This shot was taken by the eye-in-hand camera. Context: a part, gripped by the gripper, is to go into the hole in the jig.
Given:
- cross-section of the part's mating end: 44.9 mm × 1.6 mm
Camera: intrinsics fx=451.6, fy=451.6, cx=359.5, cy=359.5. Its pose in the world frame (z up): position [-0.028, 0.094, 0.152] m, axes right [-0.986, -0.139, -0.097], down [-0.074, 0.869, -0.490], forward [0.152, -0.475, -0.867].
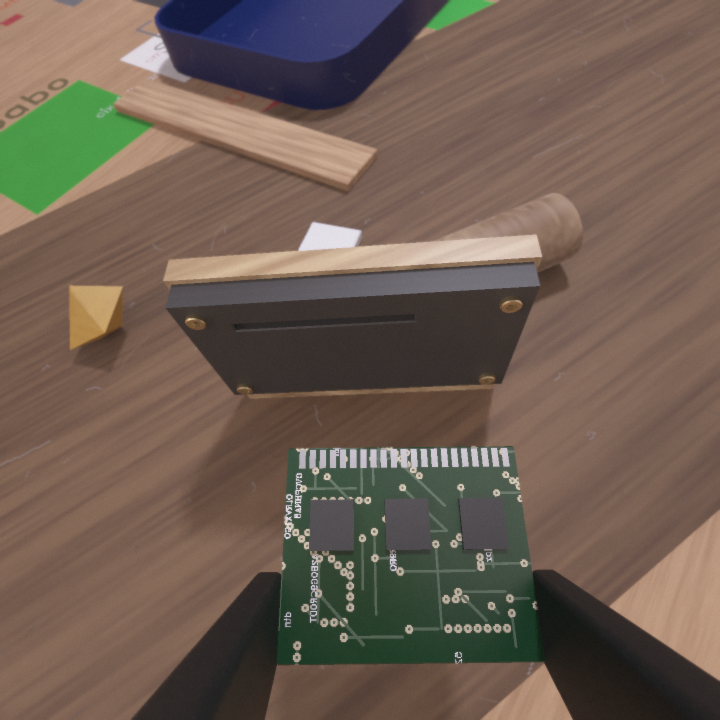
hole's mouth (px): (323, 323)
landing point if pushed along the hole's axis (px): (394, 306)
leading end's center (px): (400, 448)
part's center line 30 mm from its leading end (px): (408, 619)
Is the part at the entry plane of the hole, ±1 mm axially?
no
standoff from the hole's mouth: 35.1 mm
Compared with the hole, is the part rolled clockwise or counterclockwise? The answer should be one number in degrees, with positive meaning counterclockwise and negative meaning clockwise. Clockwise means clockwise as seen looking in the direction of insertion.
-5
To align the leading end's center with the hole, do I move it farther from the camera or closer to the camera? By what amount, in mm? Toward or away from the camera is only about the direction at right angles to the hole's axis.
farther, 7.4 mm
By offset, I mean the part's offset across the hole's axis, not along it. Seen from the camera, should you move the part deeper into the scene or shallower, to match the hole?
Deeper
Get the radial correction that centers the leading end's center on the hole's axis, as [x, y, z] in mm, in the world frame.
[18.0, 2.5, -5.6]
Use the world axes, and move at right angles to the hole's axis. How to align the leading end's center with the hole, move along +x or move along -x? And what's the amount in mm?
+x, 18.0 mm
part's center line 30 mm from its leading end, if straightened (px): (408, 620)
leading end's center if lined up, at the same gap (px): (316, 458)
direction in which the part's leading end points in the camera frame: [-0.01, -0.92, 0.40]
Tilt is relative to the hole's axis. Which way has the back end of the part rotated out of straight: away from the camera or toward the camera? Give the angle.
Away from the camera, 6°
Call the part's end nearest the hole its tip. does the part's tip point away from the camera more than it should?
no
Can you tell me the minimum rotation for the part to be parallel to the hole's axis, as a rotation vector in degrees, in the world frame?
[6, 1, 0]
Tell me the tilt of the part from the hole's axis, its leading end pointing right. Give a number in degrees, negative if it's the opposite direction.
-1
